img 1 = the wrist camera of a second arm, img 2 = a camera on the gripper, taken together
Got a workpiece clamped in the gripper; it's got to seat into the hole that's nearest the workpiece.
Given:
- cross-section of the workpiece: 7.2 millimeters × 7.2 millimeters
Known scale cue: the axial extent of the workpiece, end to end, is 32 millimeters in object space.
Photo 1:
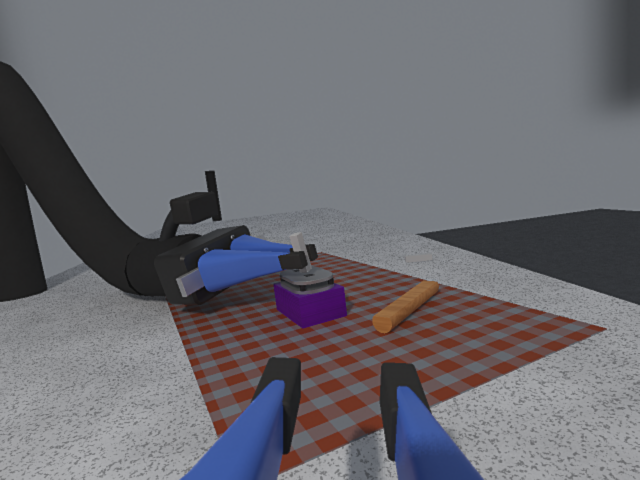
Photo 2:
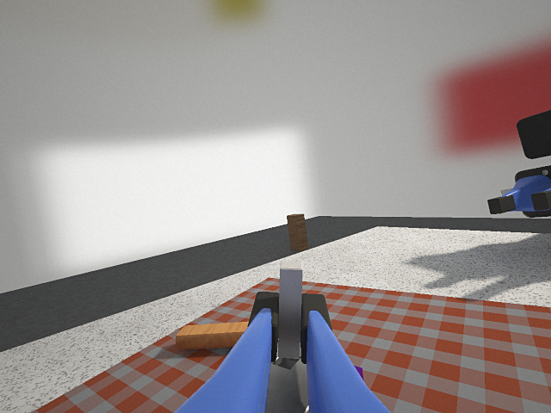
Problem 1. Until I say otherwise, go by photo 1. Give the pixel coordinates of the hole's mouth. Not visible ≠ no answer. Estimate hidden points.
(309, 275)

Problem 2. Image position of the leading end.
(306, 270)

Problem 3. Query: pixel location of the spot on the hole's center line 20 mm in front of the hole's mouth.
(306, 250)

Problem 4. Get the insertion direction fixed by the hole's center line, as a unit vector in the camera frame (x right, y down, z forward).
[0.11, 0.98, 0.15]

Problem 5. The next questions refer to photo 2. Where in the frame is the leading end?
(288, 351)

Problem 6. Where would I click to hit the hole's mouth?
(286, 360)

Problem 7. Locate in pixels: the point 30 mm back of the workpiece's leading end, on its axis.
(291, 269)

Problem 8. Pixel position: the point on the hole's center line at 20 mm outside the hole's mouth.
(279, 305)

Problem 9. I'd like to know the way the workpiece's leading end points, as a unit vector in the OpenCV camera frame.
[-0.02, 0.99, 0.16]

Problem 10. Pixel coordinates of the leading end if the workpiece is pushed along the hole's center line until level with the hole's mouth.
(290, 362)

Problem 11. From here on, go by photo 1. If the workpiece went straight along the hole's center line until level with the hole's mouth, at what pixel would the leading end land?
(306, 275)

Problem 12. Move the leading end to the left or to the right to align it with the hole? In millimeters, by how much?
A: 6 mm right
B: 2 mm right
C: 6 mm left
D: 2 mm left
B

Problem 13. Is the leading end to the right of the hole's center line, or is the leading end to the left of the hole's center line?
left

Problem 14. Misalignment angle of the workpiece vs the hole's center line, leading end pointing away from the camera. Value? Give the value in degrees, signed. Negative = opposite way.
5

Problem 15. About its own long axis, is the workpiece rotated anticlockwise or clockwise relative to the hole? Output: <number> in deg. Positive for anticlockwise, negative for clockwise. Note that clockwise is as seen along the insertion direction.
32

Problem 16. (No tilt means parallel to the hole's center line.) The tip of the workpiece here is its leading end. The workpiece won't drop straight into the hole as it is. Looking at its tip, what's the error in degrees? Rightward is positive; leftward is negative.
+9°

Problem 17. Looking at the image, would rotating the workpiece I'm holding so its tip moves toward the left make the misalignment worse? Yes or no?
No

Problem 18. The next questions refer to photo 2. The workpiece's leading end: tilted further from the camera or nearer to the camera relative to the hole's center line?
further

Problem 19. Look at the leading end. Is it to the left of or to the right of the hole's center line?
right

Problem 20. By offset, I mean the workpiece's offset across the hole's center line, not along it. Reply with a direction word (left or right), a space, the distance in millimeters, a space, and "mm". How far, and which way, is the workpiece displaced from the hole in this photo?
right 1 mm
